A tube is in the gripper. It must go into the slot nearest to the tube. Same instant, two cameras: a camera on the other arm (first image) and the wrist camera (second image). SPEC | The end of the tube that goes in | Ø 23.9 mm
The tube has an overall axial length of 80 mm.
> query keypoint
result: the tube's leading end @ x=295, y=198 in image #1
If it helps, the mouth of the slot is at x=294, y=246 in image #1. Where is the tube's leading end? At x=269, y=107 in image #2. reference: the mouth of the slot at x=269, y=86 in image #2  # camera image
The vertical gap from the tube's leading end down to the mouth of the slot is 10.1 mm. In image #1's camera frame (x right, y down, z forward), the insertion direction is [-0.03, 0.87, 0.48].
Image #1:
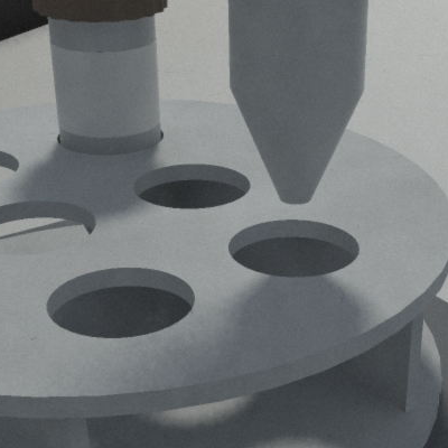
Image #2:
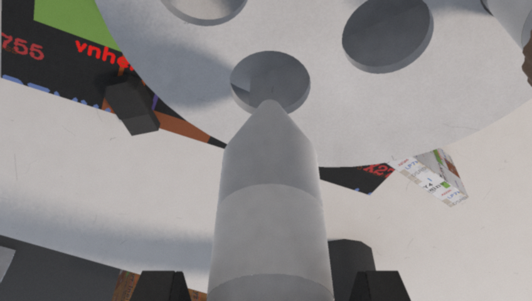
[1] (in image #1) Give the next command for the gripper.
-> It's lined up and straight, so slide it straight in.
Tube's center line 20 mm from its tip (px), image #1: x=297, y=94
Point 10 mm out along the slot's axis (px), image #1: x=294, y=198
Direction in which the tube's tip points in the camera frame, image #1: [-0.03, 0.88, 0.48]
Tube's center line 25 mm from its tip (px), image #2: x=270, y=171
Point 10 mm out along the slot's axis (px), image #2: x=269, y=106
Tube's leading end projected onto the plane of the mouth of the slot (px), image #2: x=269, y=86
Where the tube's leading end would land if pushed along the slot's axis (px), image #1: x=294, y=246
